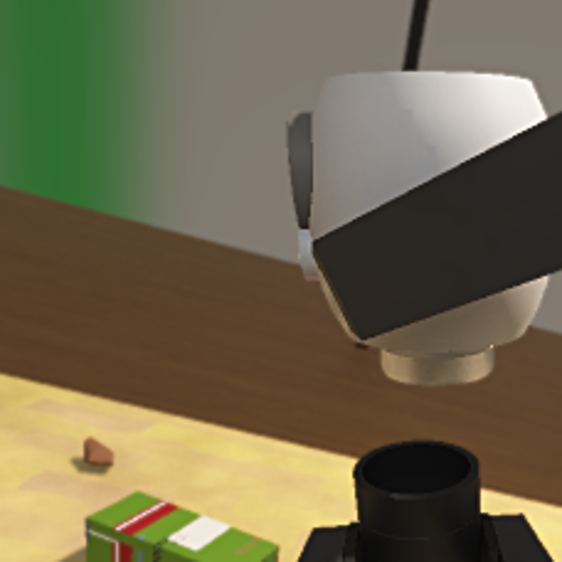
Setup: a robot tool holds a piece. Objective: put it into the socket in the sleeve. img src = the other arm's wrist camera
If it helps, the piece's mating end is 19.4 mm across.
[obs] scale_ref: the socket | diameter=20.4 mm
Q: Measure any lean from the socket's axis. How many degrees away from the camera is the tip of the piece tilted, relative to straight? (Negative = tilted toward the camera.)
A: -3°

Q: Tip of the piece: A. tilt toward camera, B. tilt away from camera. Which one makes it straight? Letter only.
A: B

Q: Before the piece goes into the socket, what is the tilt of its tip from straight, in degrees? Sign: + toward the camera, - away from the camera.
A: +3°

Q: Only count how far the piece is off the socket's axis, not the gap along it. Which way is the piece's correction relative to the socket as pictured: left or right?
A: Left

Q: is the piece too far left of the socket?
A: no
